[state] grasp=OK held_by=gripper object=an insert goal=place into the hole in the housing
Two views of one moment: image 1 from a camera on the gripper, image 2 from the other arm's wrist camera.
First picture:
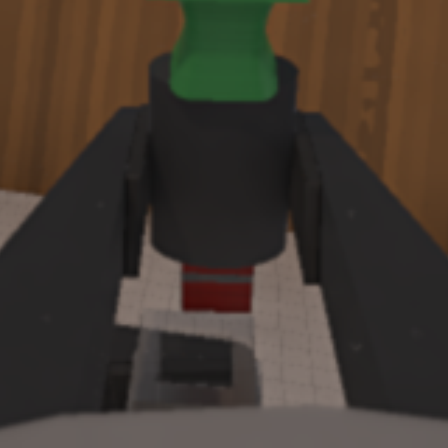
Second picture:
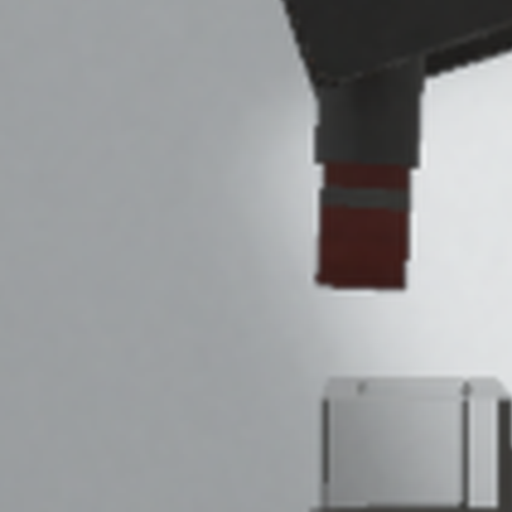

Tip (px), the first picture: (216, 290)
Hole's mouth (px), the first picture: (196, 355)
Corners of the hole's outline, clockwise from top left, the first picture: (161, 328), (233, 333), (232, 385), (156, 379)
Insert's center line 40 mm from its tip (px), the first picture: (223, 69)
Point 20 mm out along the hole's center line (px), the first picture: (199, 248)
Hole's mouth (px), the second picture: (414, 387)
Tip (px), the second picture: (359, 287)
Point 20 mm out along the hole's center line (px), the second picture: (413, 131)
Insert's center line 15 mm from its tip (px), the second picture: (369, 102)
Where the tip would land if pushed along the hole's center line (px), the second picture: (359, 383)
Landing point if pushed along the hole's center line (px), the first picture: (214, 329)
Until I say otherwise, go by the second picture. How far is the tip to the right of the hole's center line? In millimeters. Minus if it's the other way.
-4
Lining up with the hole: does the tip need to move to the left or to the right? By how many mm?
Right, 4 mm
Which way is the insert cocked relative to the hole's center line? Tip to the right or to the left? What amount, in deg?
Left, 3 deg
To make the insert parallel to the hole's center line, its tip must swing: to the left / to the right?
Right
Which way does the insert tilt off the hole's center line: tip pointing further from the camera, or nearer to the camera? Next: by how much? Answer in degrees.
0 deg
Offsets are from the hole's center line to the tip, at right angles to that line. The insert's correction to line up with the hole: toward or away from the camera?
Toward
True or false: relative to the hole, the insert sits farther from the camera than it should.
True
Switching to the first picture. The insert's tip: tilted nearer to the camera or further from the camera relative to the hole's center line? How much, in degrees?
Further, 3 deg
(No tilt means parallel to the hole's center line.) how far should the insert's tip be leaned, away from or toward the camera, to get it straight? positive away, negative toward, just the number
-3°
